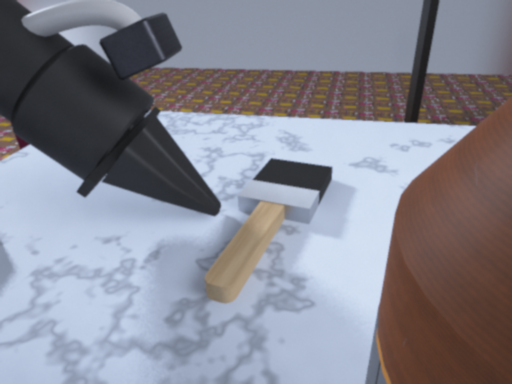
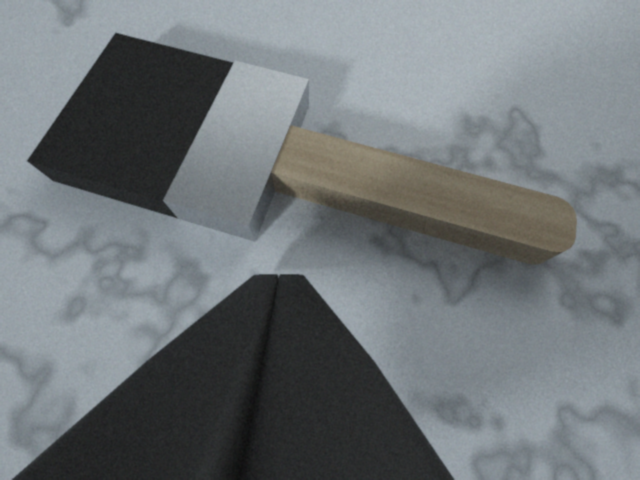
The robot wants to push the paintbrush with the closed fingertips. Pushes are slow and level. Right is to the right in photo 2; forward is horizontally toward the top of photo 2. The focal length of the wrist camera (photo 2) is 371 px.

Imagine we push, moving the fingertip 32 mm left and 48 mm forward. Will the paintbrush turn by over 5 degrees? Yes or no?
Yes

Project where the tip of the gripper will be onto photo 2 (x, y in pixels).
(189, 138)

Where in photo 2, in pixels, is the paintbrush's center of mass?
(259, 152)
